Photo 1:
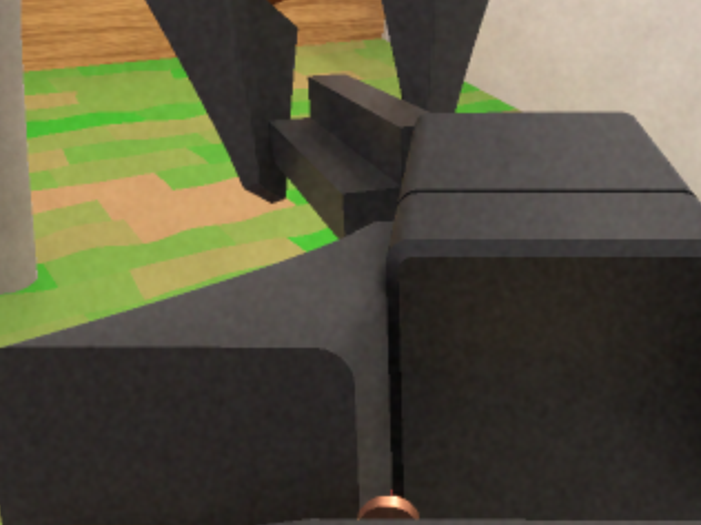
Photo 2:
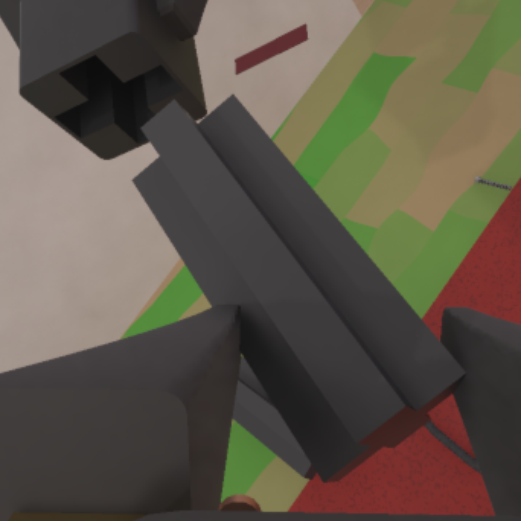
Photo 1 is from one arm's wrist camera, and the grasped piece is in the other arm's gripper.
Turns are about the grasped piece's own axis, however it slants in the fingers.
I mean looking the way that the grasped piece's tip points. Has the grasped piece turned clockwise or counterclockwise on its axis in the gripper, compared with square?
counterclockwise

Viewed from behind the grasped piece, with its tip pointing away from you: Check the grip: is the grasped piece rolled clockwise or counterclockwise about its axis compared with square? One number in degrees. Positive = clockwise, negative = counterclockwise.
-24

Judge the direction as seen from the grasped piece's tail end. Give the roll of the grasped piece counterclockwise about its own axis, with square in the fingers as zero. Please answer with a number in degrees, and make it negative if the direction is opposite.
24
